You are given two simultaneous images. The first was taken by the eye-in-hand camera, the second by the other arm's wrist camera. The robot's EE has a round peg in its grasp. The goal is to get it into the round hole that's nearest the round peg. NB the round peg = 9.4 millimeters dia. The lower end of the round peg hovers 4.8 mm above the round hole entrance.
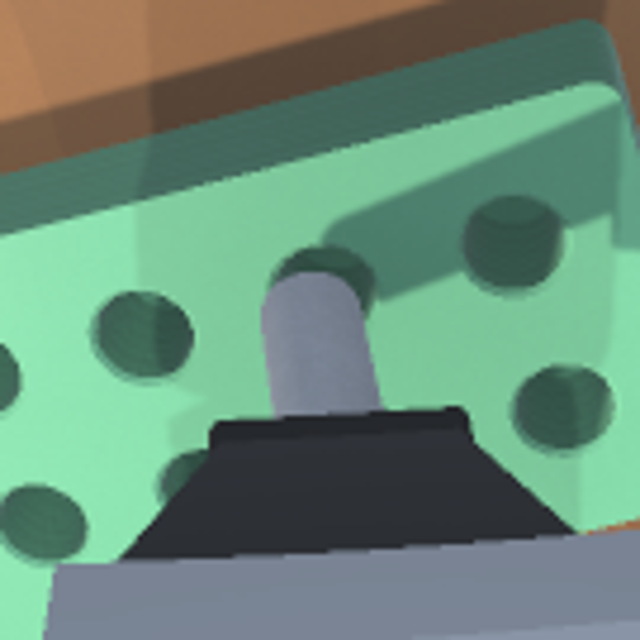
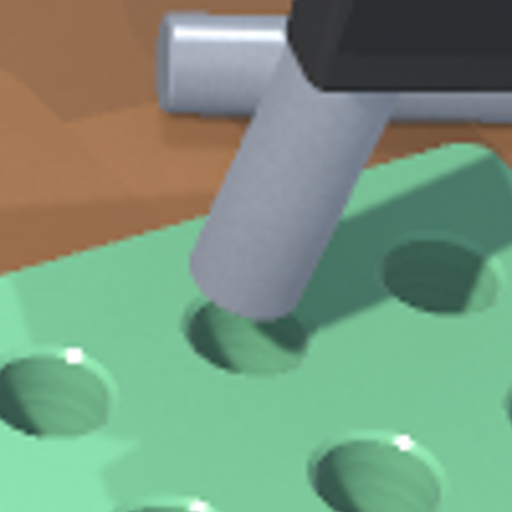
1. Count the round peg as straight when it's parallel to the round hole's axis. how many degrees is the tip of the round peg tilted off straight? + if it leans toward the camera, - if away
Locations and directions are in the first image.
+4°
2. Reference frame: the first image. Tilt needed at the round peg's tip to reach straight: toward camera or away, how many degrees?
Away, 4°
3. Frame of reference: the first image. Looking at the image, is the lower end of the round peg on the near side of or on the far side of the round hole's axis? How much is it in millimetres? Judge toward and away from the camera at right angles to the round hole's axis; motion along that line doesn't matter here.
0 mm
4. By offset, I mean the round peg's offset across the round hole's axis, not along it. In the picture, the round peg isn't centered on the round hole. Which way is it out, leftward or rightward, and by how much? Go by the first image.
Leftward, 1 mm
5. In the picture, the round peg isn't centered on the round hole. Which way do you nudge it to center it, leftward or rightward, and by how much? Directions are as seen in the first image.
Rightward, 1 mm
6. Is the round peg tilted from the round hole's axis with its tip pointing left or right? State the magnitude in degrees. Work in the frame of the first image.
left, 12°
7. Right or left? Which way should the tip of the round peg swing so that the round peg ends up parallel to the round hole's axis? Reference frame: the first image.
right
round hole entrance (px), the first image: [325, 294]
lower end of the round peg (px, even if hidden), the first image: [309, 311]
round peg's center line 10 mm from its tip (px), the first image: [321, 375]
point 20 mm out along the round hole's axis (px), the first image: [304, 403]
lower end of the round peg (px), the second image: [242, 280]
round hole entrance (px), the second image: [249, 330]
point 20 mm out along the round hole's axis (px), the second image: [280, 137]
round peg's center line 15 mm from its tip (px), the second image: [305, 148]
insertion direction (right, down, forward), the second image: [-0.03, 0.82, 0.57]
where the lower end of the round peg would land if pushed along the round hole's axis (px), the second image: [235, 325]
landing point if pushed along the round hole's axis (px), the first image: [314, 287]
